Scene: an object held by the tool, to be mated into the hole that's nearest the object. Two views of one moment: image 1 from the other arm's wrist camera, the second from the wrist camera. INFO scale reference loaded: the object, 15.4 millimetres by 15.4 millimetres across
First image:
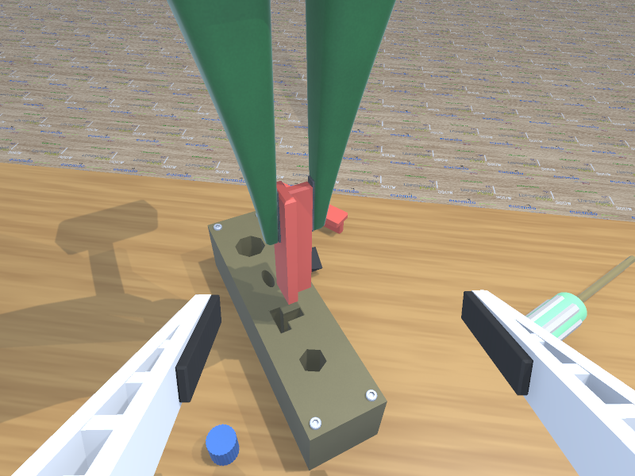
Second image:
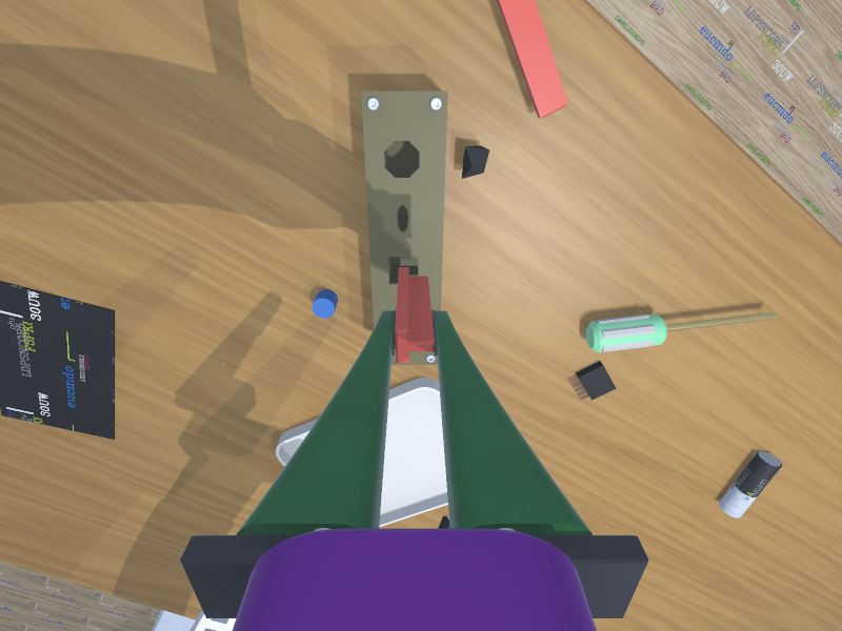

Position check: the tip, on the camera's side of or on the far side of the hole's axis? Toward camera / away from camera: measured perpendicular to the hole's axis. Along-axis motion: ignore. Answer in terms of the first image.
Far side
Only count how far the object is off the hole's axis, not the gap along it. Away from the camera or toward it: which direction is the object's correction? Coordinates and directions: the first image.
Toward the camera.
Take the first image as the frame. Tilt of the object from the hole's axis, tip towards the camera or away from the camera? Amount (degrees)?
0°
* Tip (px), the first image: (296, 290)
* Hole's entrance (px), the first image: (288, 316)
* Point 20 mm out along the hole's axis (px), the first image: (287, 293)
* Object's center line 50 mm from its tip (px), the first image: (294, 220)
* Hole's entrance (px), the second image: (403, 270)
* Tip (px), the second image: (413, 279)
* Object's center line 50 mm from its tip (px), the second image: (414, 325)
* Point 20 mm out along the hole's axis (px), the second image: (403, 284)
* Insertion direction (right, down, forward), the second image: [-0.01, -0.47, 0.88]
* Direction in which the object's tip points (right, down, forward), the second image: [-0.01, -0.47, 0.88]
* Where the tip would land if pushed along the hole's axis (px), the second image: (413, 267)
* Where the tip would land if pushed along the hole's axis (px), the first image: (296, 310)
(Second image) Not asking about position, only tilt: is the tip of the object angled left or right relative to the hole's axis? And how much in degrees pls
0°
